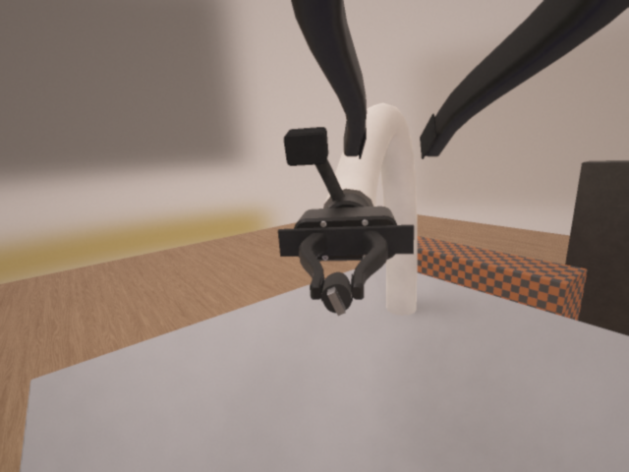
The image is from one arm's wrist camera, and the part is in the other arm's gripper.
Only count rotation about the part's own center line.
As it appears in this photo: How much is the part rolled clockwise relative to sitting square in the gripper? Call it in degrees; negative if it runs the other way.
-23.3

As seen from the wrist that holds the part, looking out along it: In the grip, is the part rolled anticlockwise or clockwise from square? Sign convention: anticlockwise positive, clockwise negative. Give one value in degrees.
-23.3

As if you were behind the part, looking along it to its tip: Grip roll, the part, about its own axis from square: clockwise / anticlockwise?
Clockwise

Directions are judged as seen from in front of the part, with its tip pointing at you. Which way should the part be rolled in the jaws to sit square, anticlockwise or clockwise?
Clockwise
